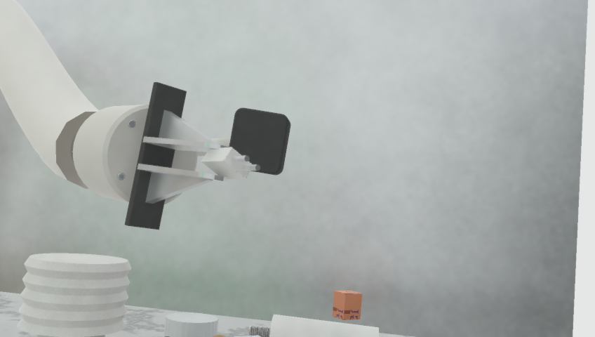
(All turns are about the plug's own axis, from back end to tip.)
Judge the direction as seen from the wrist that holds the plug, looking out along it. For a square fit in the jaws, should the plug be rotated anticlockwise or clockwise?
Clockwise
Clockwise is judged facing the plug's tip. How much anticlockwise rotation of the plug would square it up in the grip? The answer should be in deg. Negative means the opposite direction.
+25
